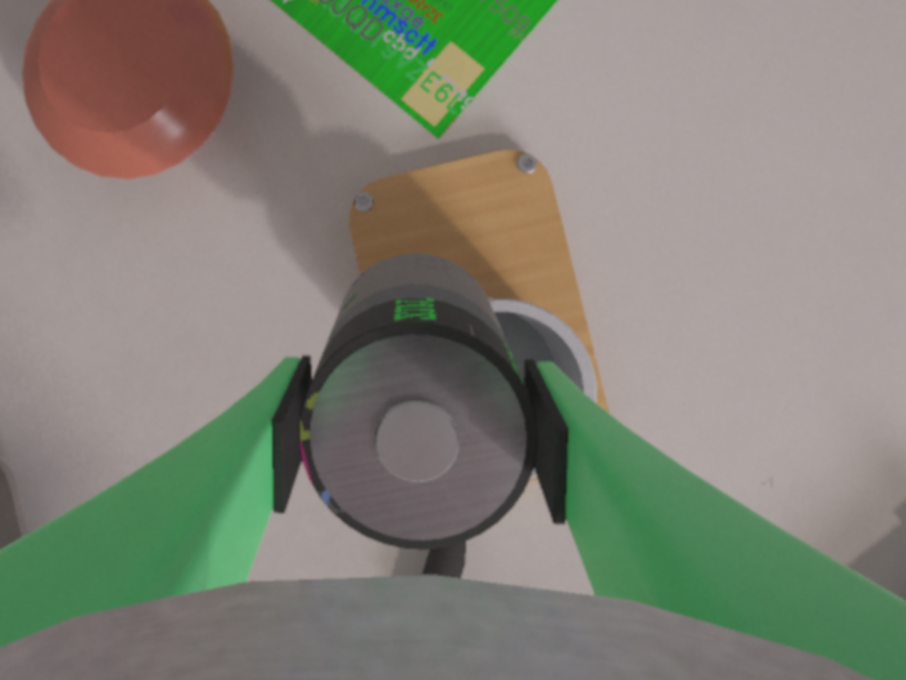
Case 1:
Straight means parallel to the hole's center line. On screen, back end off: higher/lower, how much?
Lower, 12°
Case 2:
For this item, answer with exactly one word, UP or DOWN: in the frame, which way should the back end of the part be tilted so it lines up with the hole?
UP
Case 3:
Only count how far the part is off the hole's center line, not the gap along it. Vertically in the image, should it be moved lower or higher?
Lower
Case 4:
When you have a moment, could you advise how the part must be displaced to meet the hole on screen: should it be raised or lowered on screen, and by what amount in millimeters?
Lowered, 12.8 mm
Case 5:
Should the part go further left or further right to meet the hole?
right
